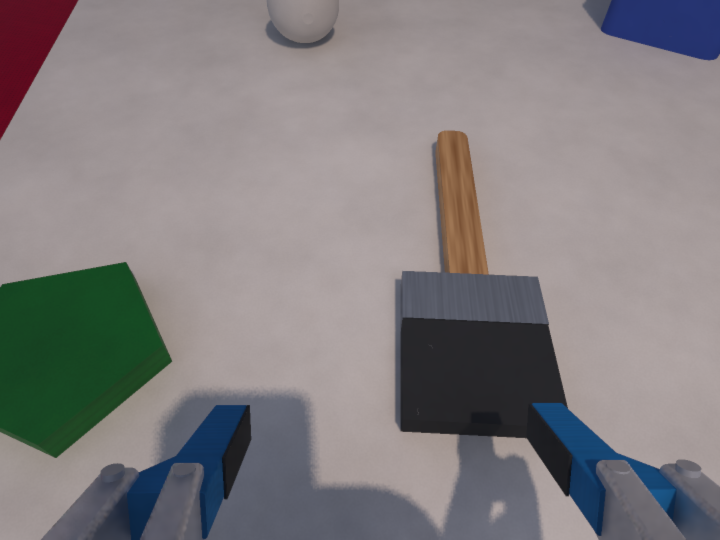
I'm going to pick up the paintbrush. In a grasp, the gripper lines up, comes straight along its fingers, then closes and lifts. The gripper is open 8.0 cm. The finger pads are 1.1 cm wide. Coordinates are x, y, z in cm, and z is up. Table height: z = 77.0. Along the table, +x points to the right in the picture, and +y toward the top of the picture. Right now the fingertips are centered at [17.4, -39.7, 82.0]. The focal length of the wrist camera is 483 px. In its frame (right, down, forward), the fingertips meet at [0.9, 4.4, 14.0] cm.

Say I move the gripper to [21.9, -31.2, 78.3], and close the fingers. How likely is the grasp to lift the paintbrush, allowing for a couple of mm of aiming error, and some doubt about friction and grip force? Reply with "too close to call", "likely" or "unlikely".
too close to call

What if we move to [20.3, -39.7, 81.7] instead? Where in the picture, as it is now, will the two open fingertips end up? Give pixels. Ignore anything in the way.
[352, 427] and [622, 425]

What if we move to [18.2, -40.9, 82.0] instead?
[272, 464] and [564, 462]

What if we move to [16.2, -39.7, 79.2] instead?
[229, 452] and [469, 451]

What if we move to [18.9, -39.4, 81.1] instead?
[306, 422] and [566, 421]

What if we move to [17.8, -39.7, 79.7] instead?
[275, 450] and [520, 448]

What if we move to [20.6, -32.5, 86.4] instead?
[360, 141] and [613, 142]
